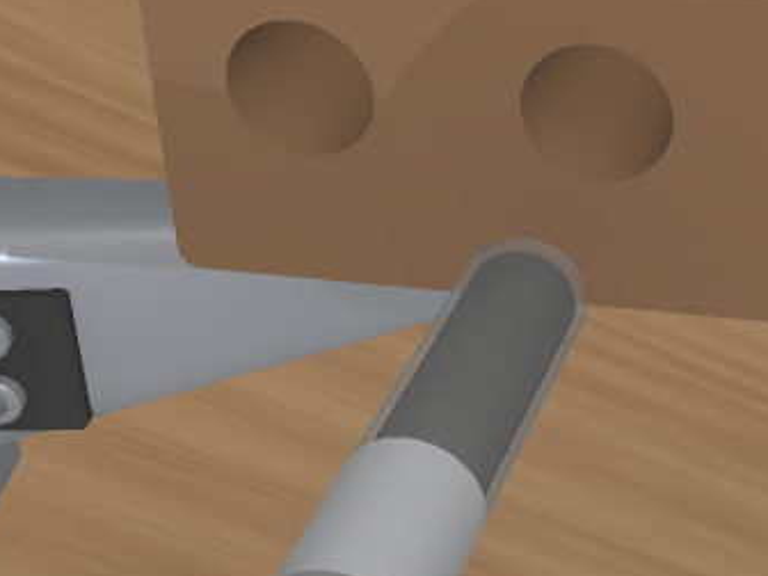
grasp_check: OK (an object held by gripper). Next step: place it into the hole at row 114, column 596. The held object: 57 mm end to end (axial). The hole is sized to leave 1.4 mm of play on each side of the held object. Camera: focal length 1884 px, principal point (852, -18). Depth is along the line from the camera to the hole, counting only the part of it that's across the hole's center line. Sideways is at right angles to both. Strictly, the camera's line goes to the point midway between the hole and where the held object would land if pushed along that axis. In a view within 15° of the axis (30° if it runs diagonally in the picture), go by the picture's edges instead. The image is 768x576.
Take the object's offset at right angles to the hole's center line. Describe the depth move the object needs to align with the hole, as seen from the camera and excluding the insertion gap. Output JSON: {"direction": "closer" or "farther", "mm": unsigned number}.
{"direction": "closer", "mm": 13.1}
